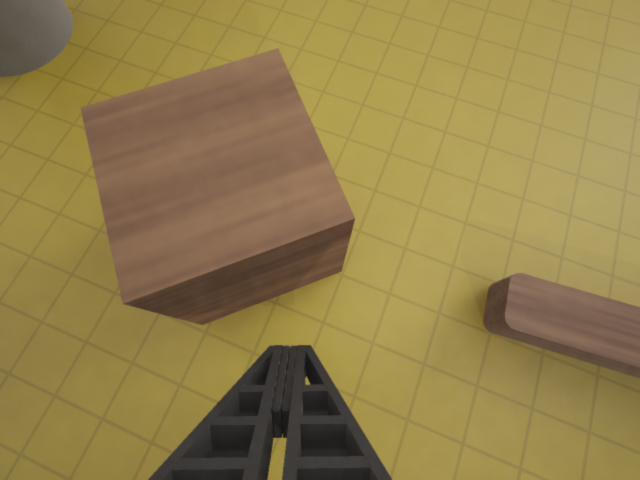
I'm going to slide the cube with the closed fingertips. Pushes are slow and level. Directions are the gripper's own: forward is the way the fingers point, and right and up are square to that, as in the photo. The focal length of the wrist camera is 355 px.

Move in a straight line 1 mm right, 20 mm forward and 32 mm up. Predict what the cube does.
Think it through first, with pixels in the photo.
The push goes from (290, 356) to (294, 250).
In the photo, it goes mostly up.
The center of mass is at (235, 204). Projected to the push's height, it's at (242, 217).
The push's line passes right of the center of mass.
Pushing up, right of the center of mass, turns it counterclockwise.
Answer: It slides, and turns counterclockwise by about 15° (seen from above).

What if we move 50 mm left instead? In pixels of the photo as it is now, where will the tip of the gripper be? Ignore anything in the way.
(141, 358)

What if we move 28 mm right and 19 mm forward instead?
(366, 329)

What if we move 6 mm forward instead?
(291, 348)
